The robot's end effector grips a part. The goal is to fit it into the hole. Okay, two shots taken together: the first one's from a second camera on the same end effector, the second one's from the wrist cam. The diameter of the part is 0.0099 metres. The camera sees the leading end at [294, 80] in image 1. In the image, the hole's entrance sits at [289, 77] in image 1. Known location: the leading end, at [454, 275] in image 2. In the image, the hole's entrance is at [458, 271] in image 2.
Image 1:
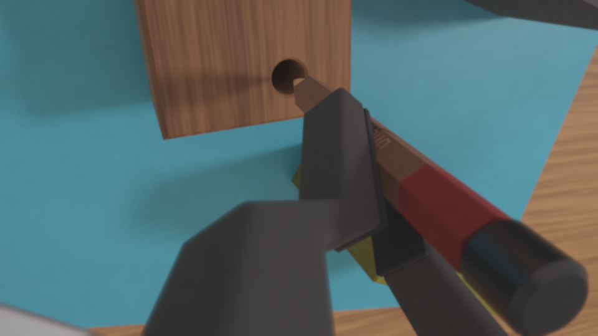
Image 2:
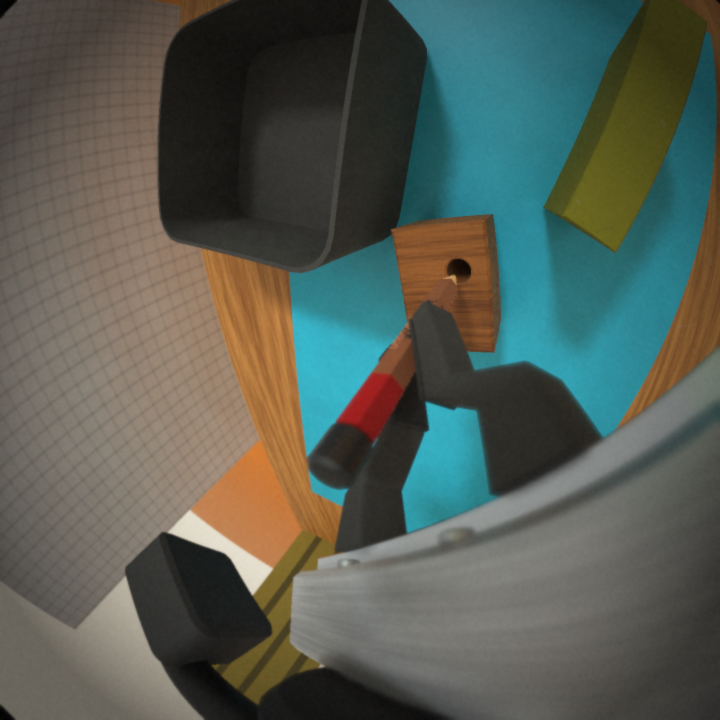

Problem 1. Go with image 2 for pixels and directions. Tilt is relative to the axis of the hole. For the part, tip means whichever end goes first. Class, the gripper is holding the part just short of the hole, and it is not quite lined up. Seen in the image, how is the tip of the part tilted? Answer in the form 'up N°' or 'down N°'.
up 5°
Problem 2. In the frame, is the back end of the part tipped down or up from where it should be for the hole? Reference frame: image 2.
down
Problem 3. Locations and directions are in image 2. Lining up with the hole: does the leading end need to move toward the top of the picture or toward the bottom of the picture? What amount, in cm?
up, 0.05 cm
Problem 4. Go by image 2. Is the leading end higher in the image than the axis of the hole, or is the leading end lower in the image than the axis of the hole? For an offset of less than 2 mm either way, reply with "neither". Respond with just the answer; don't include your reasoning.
neither
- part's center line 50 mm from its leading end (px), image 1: [357, 134]
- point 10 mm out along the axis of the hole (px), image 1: [300, 85]
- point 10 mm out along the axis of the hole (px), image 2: [454, 277]
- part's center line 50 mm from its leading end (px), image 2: [420, 331]
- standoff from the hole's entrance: 0.62 cm
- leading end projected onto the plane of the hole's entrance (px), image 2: [457, 272]
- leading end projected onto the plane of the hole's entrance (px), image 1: [288, 76]
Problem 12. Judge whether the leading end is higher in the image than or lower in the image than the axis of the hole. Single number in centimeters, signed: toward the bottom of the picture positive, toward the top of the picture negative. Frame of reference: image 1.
-0.06
